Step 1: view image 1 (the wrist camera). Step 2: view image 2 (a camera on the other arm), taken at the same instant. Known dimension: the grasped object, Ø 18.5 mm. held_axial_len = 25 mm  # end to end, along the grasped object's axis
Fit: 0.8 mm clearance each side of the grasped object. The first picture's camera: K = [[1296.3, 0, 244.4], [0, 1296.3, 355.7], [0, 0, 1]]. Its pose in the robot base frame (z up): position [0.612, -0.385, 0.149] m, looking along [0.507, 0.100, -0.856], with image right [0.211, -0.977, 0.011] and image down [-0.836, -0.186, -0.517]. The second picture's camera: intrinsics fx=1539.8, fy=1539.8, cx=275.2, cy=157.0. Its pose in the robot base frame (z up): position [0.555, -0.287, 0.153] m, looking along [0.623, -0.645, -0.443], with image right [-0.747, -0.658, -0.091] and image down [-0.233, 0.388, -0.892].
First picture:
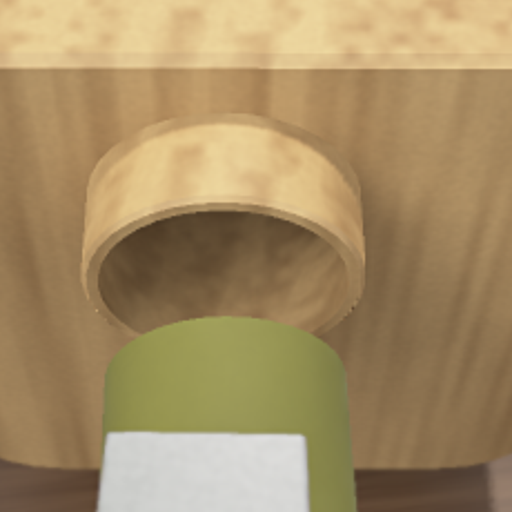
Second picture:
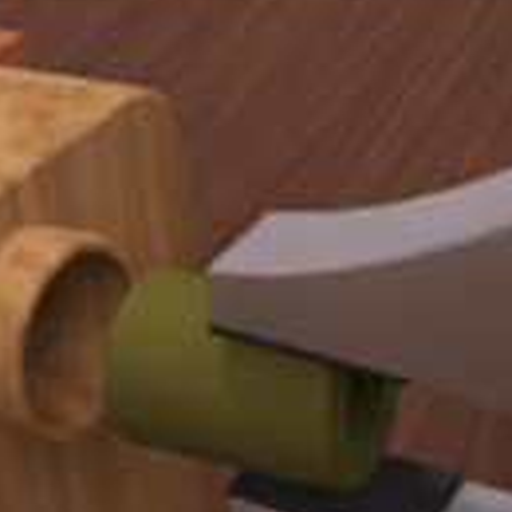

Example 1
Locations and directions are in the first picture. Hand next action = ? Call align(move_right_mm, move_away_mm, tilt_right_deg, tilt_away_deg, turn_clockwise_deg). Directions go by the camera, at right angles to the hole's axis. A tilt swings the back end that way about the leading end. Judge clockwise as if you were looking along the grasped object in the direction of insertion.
align(-0.2, 0.1, -1, 2, 0)
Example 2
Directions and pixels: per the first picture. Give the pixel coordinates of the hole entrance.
(223, 287)
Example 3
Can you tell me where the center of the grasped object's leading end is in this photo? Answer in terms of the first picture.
(225, 385)
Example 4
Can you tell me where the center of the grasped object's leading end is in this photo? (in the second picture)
(153, 356)
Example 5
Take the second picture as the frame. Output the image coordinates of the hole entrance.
(81, 340)
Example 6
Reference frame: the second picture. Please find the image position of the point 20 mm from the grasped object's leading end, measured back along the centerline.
(322, 390)
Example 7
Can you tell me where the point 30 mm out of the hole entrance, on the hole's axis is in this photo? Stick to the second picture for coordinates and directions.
(328, 401)
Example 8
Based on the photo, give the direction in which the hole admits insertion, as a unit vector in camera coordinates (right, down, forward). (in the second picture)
[-0.87, -0.14, 0.47]
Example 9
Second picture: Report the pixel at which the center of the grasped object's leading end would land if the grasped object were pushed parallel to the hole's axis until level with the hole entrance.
(82, 338)
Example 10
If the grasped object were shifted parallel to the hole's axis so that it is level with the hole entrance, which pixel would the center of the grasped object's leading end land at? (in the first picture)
(225, 286)
